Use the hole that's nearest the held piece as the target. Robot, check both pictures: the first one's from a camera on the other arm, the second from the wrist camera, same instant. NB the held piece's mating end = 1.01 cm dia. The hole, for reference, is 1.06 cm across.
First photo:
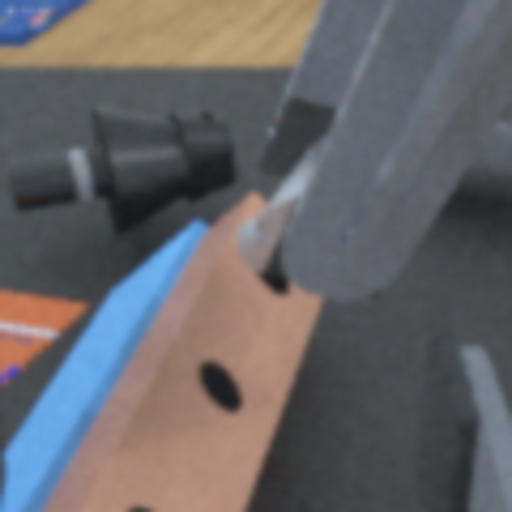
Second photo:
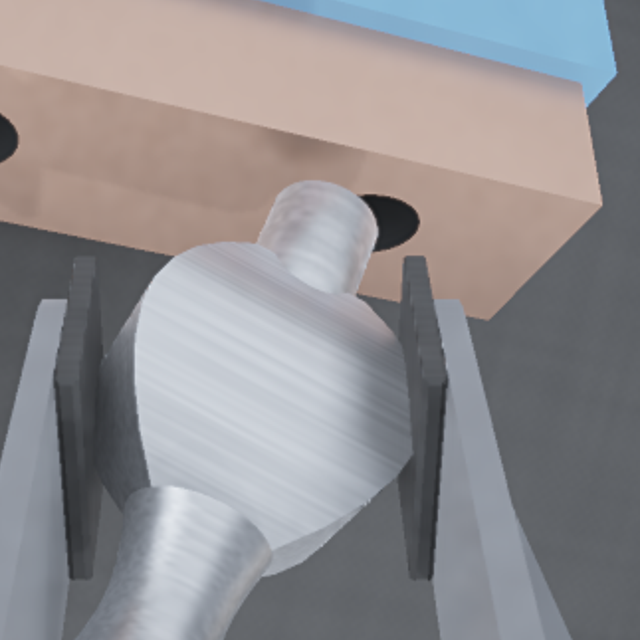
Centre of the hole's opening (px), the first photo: (271, 274)
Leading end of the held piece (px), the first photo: (256, 247)
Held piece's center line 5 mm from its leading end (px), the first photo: (272, 237)
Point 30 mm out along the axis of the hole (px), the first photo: (383, 187)
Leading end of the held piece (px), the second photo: (326, 217)
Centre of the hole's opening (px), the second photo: (367, 224)
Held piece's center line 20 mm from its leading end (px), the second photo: (259, 383)
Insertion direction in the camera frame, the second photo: [0.00, -0.79, 0.61]
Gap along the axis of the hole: 6.0 mm
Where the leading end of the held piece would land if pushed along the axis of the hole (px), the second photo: (324, 165)
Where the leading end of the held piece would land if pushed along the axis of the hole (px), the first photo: (235, 264)
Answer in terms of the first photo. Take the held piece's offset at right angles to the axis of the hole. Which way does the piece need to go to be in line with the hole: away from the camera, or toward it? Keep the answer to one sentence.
It needs to go away from the camera.
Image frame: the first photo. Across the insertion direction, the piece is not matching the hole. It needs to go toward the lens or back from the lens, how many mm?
Back from the lens, 9.6 mm.
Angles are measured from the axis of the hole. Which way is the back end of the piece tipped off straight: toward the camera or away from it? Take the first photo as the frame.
The back end is tipped toward the camera.
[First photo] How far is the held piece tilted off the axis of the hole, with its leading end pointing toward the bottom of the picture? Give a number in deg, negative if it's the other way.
-4.6
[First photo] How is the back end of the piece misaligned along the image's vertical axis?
Tilted down
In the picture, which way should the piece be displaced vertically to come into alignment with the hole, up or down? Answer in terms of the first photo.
Down
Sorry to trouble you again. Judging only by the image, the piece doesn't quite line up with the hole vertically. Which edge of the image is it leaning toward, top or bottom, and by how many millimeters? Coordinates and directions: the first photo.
Top, 5.9 mm
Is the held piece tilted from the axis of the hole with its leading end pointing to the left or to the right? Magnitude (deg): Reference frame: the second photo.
18.3 degrees right
